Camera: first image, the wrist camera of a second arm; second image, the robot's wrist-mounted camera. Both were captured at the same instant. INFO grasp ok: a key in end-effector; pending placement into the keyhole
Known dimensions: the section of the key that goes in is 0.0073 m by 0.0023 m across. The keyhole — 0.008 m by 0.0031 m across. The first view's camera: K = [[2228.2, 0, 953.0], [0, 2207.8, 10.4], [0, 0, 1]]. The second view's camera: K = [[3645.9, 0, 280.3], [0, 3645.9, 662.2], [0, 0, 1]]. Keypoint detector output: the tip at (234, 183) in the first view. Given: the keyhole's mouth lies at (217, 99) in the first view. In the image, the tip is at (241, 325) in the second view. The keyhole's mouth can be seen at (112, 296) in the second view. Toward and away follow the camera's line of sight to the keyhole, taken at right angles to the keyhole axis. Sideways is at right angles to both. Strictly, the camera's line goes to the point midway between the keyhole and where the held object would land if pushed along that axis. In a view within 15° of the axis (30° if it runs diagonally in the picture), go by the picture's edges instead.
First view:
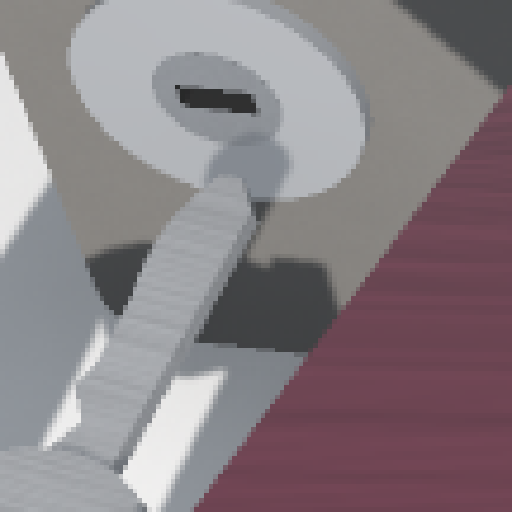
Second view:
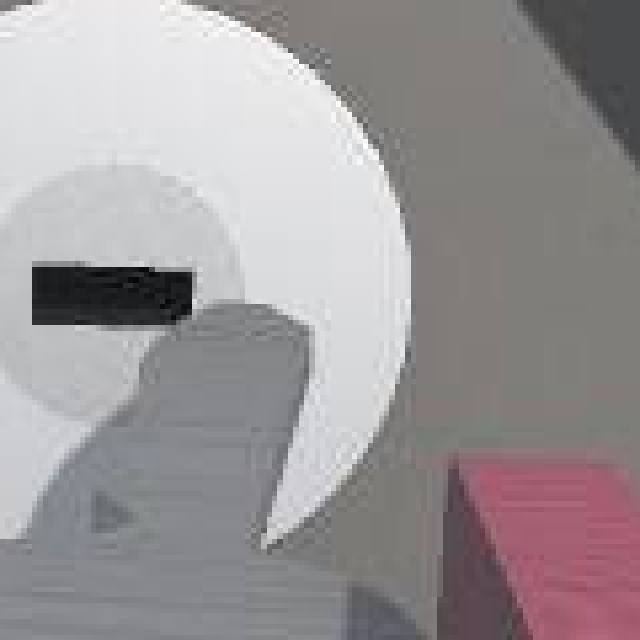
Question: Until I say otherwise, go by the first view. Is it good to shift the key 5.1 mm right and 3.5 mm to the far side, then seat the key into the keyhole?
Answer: Not yet. That move goes the wrong way. Swing the key's back end 13.1 deg to the near side, pivoting on its tip. Shift the key 5.1 mm left and 3.5 mm to the far side. Then guide it straight in.
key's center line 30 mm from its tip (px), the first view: (80, 460)
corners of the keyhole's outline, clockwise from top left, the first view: (175, 84), (253, 93), (259, 114), (182, 106)
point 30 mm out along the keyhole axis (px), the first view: (92, 333)
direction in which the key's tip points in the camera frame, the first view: [0.27, -0.78, 0.56]
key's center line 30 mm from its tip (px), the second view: (153, 574)
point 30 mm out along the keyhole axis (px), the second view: (109, 404)
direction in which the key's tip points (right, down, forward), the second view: [0.11, -0.41, 0.90]
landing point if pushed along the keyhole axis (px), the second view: (235, 290)
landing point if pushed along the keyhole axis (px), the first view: (275, 102)
